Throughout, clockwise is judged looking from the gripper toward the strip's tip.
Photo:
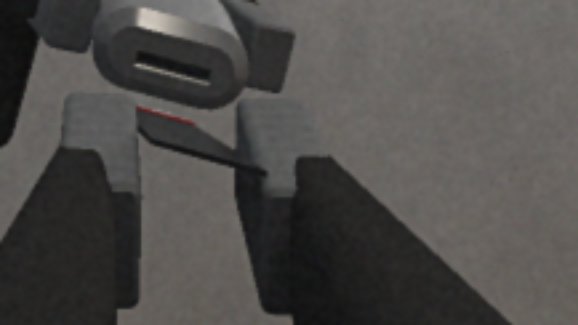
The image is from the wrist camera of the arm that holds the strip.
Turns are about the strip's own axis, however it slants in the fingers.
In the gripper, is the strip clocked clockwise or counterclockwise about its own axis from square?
Clockwise
